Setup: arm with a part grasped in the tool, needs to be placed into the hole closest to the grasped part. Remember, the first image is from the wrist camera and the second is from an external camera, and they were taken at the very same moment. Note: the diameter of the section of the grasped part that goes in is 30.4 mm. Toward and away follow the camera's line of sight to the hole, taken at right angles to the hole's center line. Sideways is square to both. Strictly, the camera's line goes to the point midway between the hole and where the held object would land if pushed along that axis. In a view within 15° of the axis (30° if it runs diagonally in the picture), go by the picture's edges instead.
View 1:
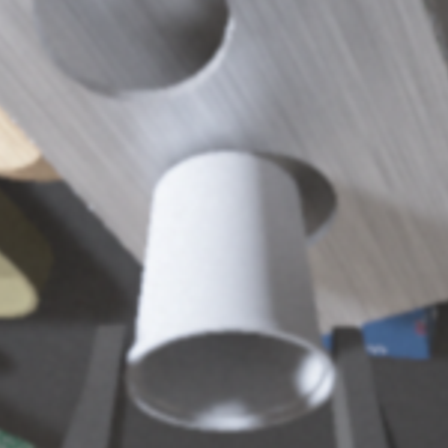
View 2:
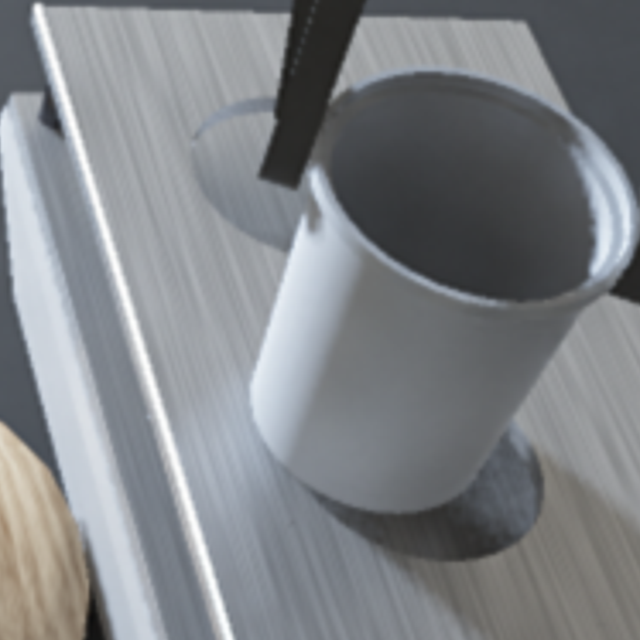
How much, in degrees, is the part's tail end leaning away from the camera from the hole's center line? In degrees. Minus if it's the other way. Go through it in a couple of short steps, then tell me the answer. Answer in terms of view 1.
If it were straight, the part would be seen about 46° from end-on
It's seen about 49° from end-on
Its tail end leans 49 - 46 = 3° away from the camera, so its leading end points towards the camera
Answer: +3
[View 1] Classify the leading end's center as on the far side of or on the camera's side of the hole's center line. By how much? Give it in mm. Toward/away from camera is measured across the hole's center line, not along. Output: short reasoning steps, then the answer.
View 1: leading end at (227, 204), hole at (260, 211)
View 2: leading end at (368, 416), hole at (415, 457)
Let g be the gap along the axis, d the offset away from view 1's camera, and s the offset to the right in view 1
s ≈ -7.0 mm
In view 1 it looks -1.8 mm out along the axis: 0.72 g + 0.69 d + 0.02 s = -1.8
In view 2 it looks 2.2 mm out along the axis: 0.72 g - 0.68 d + 0.12 s = 2.2
Solving: g = 1.0 mm, d = -3.4 mm
Answer: Camera's side, 3.4 mm
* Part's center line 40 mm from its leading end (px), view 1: (229, 369)
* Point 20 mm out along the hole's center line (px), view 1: (262, 284)
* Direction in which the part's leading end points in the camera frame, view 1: [-0.01, -0.84, 0.54]
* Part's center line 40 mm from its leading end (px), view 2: (468, 200)
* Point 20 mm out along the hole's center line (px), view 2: (465, 348)
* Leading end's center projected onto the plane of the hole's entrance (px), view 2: (366, 421)
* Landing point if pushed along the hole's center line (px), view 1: (227, 200)
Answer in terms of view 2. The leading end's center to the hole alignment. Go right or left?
Right
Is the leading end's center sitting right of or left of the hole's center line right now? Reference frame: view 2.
Left
